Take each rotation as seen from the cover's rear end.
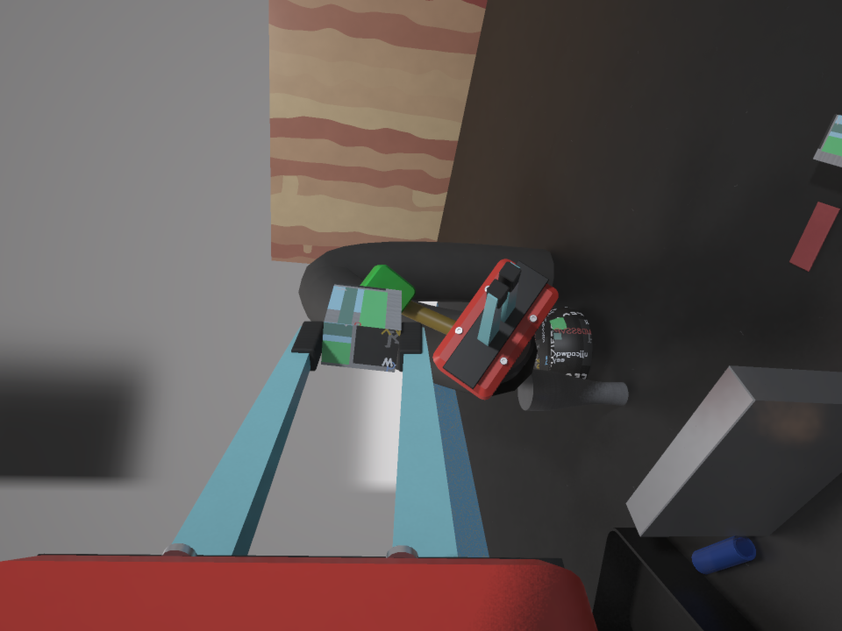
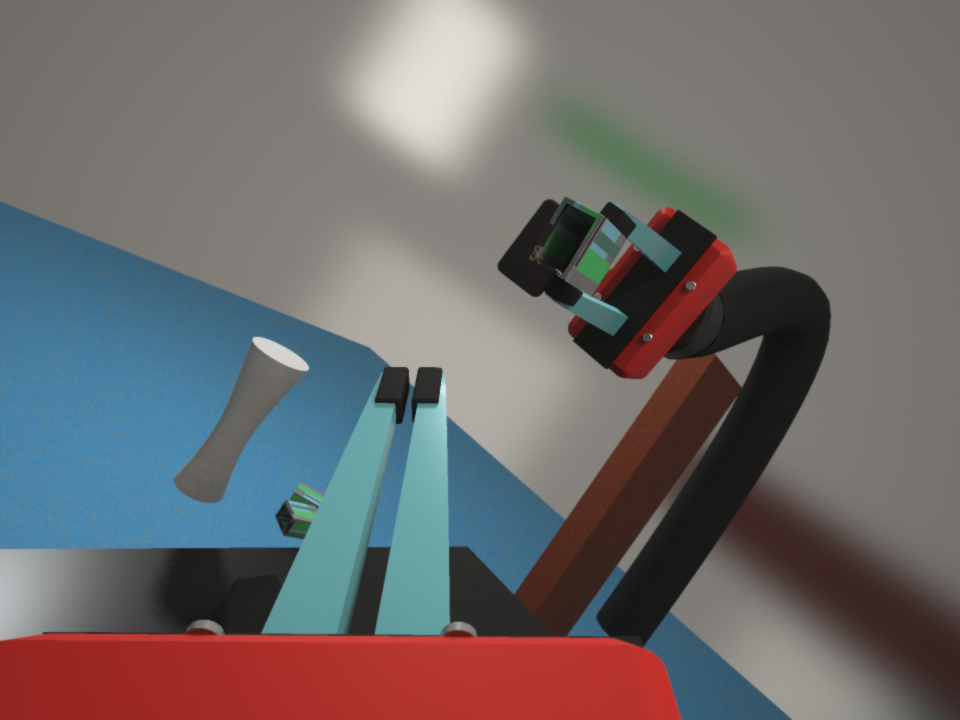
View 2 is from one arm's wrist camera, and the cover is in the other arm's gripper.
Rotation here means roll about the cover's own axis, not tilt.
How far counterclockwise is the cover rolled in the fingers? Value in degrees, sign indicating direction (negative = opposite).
-8
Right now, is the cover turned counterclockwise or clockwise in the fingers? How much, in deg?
8° clockwise
